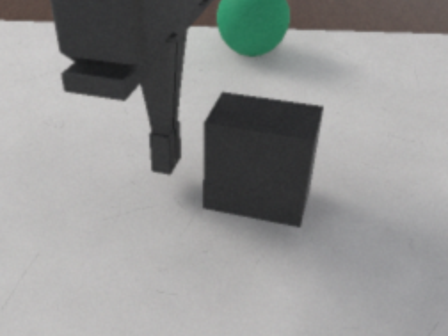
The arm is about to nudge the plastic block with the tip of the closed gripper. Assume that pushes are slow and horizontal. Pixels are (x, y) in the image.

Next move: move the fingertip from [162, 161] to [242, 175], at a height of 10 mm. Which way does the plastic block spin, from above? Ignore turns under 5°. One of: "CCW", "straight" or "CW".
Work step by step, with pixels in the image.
In the image, it goes mostly right.
The center of mass is at [261, 159]. Projected to the push's height, it's at [259, 178].
The push's line passes through the center of mass.
Pushing right, through the center of mass, slides it with almost no turn.
Answer: straight
